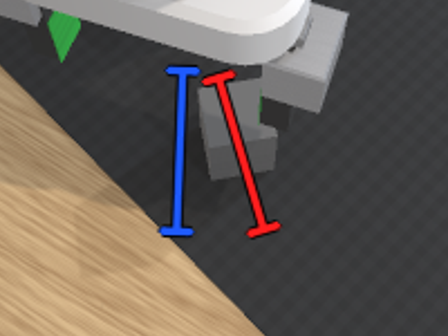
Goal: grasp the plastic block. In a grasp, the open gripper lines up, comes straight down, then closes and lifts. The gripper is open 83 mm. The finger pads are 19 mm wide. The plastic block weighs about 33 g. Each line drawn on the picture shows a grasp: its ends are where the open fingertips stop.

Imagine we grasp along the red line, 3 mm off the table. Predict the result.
It's held firmly, and lifts cleanly.
